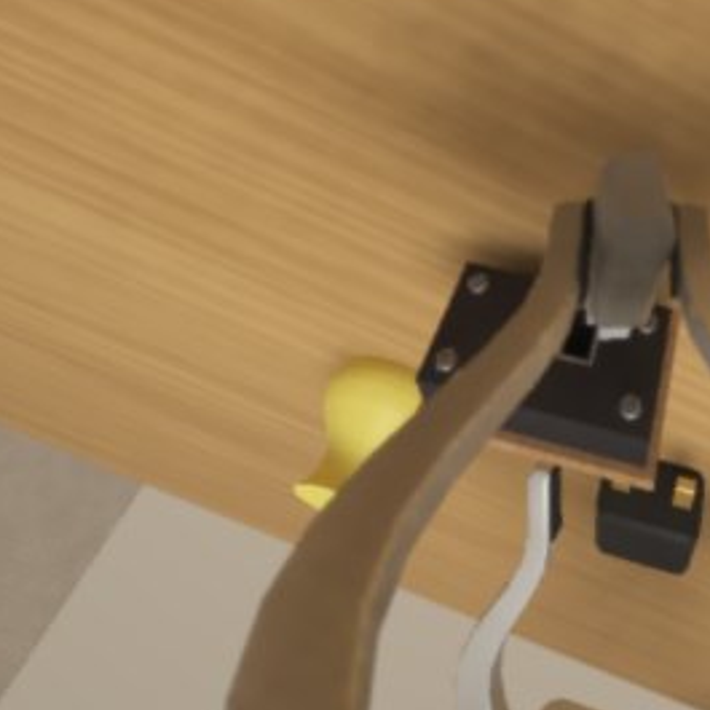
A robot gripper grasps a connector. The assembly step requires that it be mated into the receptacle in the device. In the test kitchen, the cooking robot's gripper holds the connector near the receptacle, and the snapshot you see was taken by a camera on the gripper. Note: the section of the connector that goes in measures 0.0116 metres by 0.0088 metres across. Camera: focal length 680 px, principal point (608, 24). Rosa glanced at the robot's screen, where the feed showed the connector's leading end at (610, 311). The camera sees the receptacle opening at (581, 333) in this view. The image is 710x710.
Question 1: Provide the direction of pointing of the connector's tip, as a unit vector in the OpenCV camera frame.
[-0.08, 0.68, 0.73]
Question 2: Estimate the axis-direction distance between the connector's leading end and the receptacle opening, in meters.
0.0131
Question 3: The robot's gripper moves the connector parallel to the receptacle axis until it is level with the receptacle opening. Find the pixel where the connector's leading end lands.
(609, 339)
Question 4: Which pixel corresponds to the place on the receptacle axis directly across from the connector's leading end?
(580, 305)
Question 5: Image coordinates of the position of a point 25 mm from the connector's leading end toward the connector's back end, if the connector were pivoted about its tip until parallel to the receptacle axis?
(612, 249)
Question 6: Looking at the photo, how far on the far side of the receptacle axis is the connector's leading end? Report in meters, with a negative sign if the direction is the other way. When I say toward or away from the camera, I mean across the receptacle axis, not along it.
-0.0016
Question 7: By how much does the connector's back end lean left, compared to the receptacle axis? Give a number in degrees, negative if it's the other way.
-4.1
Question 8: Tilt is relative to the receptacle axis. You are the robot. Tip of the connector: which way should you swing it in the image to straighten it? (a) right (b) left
a
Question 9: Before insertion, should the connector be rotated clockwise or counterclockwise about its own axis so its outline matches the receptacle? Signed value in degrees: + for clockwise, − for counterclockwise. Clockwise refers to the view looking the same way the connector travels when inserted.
19.3
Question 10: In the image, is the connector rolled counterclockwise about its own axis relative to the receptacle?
Yes
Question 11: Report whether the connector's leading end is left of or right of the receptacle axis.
Right
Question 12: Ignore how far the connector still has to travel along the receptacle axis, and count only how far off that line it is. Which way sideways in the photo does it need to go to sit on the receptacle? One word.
left
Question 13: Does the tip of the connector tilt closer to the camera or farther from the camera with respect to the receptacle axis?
Farther
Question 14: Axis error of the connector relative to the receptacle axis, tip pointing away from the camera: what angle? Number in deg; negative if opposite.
7.7
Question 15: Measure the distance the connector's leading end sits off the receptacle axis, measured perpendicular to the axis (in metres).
0.0071
